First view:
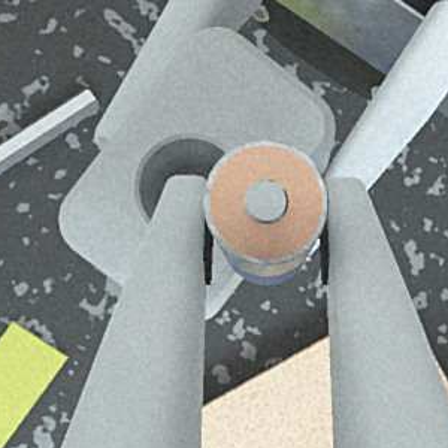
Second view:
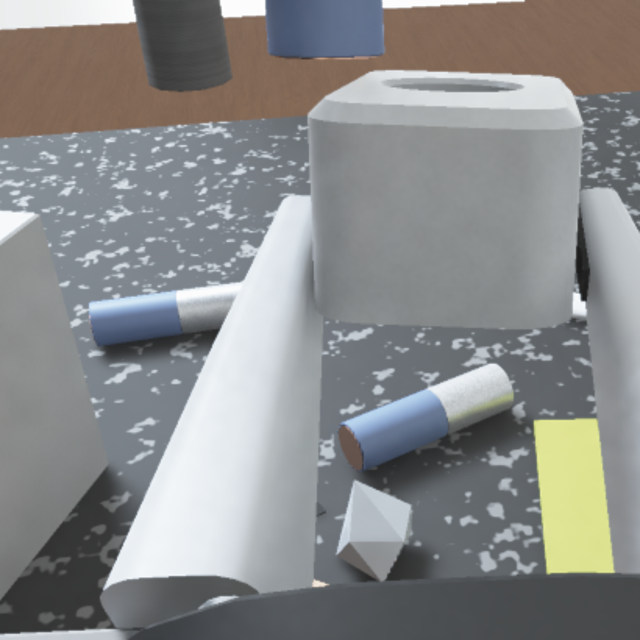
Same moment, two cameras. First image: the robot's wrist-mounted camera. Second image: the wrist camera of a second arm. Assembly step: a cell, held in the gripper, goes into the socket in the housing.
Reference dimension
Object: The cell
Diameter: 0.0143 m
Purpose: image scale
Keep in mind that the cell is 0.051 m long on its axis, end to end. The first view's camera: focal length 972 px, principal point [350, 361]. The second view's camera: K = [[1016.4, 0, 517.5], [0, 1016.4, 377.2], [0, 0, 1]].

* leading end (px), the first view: [266, 241]
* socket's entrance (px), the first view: [190, 188]
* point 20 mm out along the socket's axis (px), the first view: [177, 165]
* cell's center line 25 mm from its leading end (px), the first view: [266, 225]
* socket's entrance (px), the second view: [452, 84]
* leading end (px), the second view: [327, 56]
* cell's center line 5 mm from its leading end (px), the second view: [324, 13]
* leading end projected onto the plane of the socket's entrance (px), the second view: [327, 80]
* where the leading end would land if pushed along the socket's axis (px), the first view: [266, 243]
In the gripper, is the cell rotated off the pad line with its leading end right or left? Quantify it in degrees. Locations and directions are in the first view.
0.0°
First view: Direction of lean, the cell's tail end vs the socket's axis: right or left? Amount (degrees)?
right, 0.7°
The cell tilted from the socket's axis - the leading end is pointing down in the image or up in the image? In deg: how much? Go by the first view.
up, 1.4°
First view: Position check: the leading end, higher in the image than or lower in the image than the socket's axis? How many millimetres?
lower, 9.1 mm
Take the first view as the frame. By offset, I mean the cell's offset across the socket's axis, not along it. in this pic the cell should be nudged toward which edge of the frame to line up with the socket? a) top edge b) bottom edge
a
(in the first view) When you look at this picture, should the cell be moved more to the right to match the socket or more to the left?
left
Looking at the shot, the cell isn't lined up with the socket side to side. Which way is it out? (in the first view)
Right
